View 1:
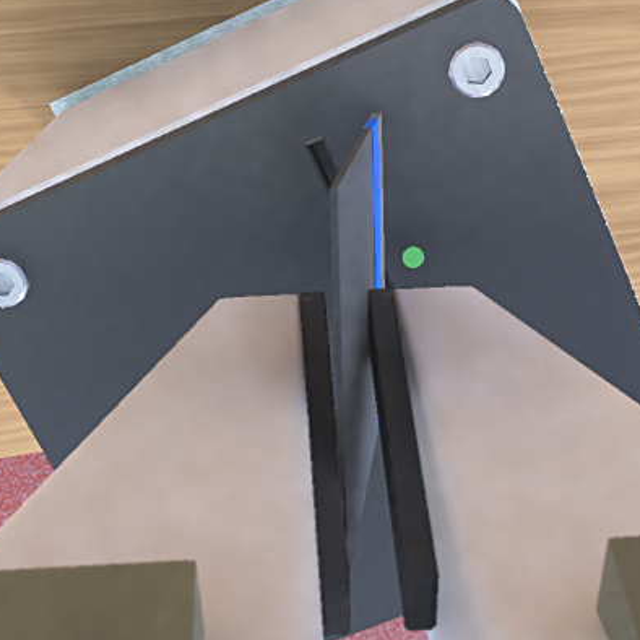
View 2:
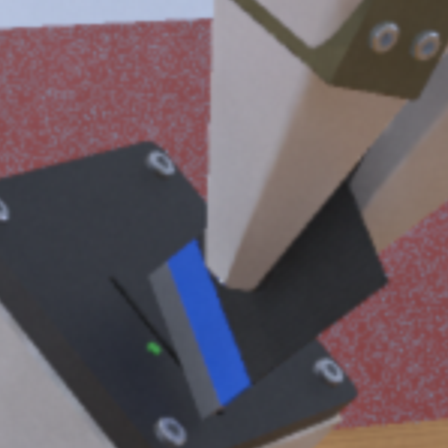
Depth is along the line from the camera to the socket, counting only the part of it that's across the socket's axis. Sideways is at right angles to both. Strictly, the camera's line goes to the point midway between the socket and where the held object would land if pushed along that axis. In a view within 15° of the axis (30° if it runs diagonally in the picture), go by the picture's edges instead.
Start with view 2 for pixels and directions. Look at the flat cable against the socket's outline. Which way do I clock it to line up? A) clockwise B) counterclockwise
B
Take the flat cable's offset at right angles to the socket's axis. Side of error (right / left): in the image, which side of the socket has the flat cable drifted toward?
Right
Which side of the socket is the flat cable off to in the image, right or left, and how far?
Right, 1.4 mm
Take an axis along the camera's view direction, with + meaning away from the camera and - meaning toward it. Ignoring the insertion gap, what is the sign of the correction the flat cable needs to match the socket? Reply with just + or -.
+
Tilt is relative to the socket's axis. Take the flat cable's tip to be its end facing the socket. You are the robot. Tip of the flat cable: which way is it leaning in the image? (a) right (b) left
b
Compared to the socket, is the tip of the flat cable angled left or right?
Left.
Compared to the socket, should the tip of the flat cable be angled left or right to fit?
Right.
